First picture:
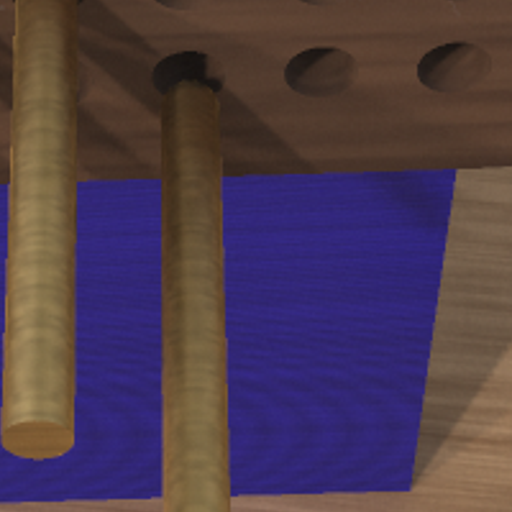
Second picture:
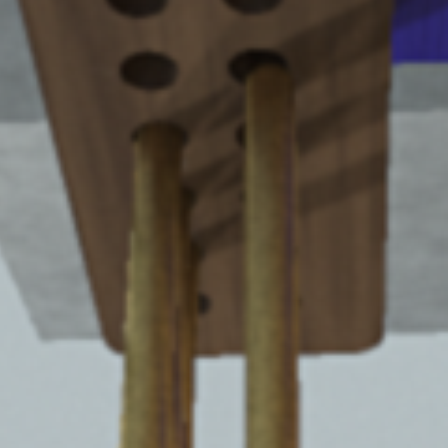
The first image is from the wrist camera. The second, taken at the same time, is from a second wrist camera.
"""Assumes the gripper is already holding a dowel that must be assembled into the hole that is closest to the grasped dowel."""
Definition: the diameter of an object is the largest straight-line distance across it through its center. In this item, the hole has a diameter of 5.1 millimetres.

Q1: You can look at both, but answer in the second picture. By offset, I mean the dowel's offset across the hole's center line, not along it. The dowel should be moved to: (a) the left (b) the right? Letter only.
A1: a
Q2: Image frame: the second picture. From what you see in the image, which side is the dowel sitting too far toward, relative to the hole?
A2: The right
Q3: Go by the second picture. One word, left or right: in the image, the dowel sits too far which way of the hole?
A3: right
